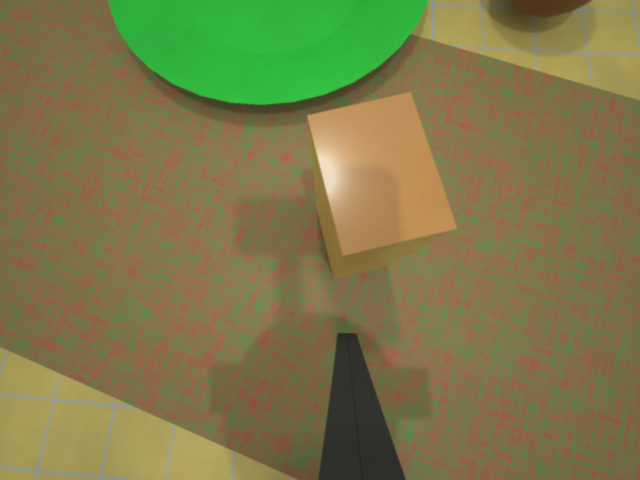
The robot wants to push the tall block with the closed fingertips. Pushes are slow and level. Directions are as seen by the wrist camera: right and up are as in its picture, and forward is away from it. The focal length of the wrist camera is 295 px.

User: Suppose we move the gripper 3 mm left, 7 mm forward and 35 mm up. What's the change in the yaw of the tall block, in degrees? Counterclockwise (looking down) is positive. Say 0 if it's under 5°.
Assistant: -8

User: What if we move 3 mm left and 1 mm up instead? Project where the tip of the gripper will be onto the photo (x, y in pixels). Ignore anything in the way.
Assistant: [339, 337]

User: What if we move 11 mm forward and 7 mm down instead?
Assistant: [344, 345]

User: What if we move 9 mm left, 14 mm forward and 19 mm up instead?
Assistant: [326, 293]
